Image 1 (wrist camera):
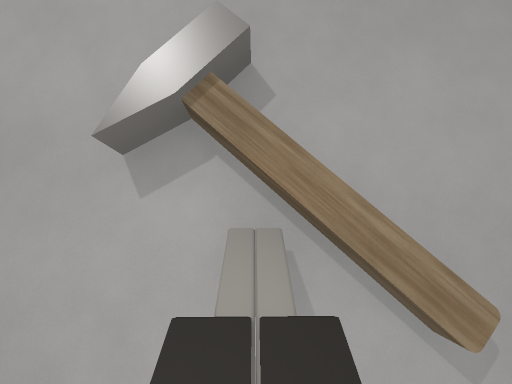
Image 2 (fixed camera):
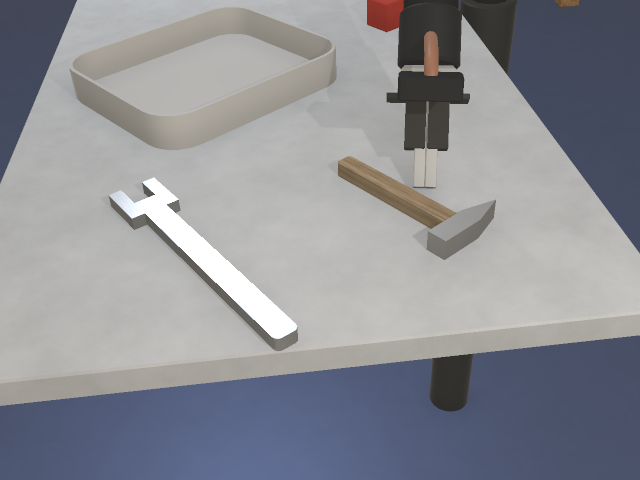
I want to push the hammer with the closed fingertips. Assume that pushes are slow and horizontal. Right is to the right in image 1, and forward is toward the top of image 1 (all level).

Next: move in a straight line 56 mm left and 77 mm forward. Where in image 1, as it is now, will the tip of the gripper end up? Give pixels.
(150, 89)

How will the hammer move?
It slides, and turns clockwise by about 25° (seen from above).
